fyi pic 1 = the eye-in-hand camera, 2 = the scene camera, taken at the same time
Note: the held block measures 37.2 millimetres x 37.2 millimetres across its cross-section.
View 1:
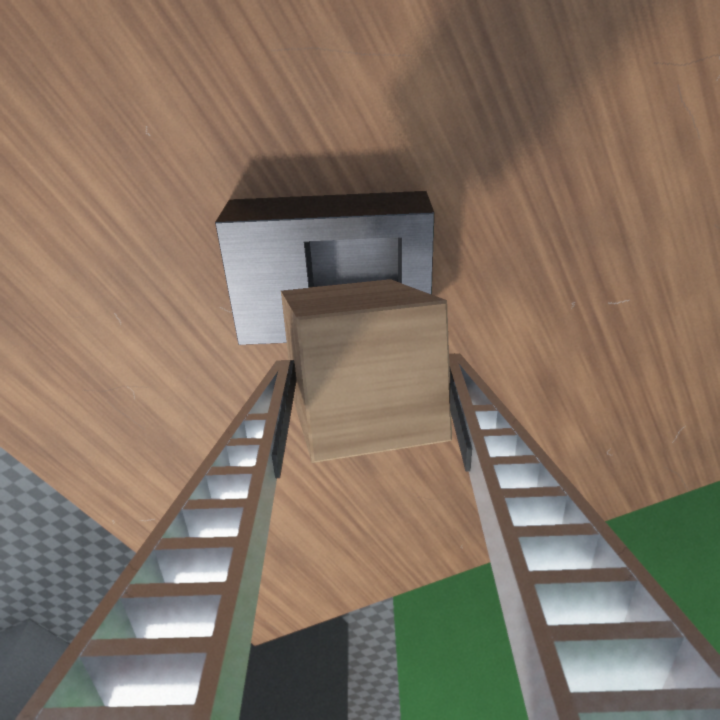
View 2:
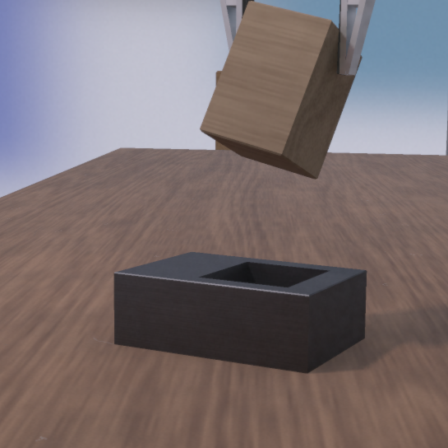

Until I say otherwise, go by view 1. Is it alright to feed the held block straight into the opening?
No. Tilt the held block's rear end 11° left and 20° away from the camera, pivoting on its leading end. Shift the held block 0.5 cm right and 0.2 cm away from the camera. Then slide it straight in.
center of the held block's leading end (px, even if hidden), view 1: [341, 338]
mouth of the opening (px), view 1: [354, 284]
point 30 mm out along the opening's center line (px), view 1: [355, 319]
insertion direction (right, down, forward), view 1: [-0.01, -0.55, 0.84]
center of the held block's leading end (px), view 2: [259, 156]
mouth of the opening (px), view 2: [266, 273]
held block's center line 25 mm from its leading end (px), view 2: [281, 98]
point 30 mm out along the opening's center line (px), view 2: [267, 199]
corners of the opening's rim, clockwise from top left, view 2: [198, 277], [247, 261], [330, 270], [287, 287]
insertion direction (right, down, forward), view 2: [-0.03, 0.99, 0.13]
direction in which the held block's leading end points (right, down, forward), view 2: [-0.34, 0.94, -0.10]
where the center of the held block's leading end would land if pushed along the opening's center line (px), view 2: [257, 271]
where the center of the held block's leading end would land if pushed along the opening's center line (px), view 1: [343, 280]
